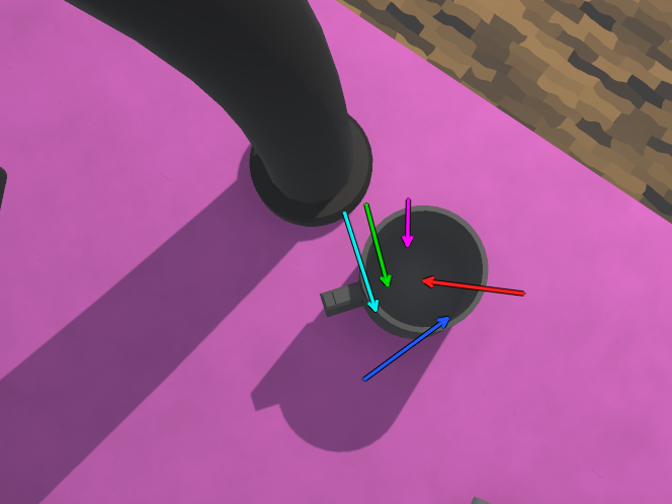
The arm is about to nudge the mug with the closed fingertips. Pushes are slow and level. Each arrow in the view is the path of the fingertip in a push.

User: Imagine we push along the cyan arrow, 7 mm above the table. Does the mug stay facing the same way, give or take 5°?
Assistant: No
